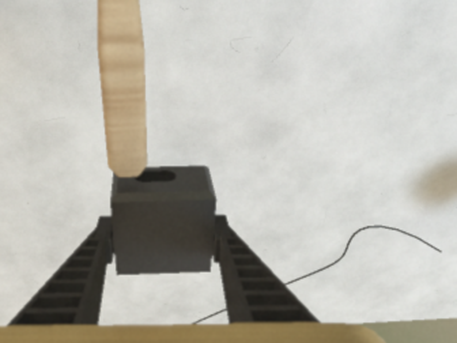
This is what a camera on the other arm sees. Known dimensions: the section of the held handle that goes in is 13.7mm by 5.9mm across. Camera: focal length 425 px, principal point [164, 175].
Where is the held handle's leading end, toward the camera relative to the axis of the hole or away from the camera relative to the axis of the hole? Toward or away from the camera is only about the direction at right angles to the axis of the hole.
toward
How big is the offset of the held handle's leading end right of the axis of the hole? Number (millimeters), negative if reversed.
-9.6
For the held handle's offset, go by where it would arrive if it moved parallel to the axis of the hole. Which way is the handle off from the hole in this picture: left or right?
left
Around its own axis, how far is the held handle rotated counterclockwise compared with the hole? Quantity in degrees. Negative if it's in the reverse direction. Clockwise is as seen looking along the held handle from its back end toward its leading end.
5
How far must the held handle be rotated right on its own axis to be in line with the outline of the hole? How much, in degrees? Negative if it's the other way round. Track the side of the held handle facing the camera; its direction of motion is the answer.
-5
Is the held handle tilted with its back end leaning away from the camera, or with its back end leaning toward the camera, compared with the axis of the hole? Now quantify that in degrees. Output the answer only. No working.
toward, 1 degree
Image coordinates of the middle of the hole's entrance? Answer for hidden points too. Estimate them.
[155, 176]
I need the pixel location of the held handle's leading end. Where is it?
[128, 173]
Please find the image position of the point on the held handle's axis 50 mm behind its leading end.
[120, 29]
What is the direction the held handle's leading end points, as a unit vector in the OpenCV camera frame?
[0.00, 0.82, 0.57]
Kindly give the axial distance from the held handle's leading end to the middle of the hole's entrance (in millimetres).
2.9 mm
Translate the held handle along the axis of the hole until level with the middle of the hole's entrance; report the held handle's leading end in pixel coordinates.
[128, 180]
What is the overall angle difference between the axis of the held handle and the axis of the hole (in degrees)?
1 degree
